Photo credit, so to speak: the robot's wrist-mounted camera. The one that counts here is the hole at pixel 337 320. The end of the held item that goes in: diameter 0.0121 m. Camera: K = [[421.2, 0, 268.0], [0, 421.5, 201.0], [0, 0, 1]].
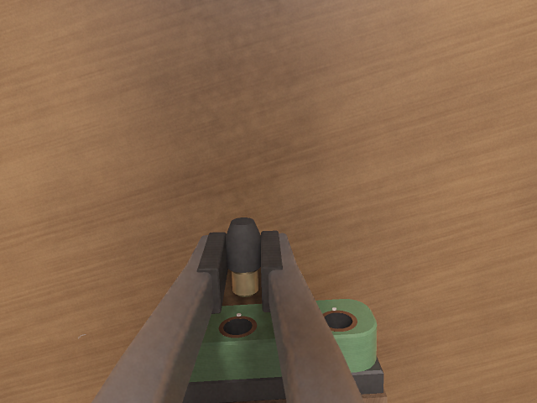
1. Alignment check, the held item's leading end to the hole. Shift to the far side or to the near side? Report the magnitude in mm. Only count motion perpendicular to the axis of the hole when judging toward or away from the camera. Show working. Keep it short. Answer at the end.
Tip at (245, 292), hole at (337, 320)
Gap along the axis ≈ 7.8 mm
Pushed straight in, it lands at (246, 307)
Its miss has a component of 16.1 px to the far side
Scale that way ≈ 1.21 px/mm
Offset = 16.1 / 1.21 = 13.3 mm
Final answer: near side, 13.3 mm
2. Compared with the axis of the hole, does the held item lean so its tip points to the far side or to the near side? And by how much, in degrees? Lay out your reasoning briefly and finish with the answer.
If it were straight, the held item would be seen about 61° from end-on
It's seen about 61° from end-on
Its tail end leans 61 - 61 = 0°
Final answer: 0°
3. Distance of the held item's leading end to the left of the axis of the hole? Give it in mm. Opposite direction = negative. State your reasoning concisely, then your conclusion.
Tip at (245, 292), hole at (337, 320)
Gap along the axis ≈ 7.8 mm
Pushed straight in, it lands at (246, 307)
Its miss has a component of 90.2 px left
Scale that way ≈ 2.22 px/mm
Offset = 90.2 / 2.22 = 40.6 mm
Final answer: +40.6
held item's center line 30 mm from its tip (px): (243, 231)
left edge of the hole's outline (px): (323, 321)
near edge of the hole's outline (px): (339, 328)
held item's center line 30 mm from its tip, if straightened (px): (240, 231)
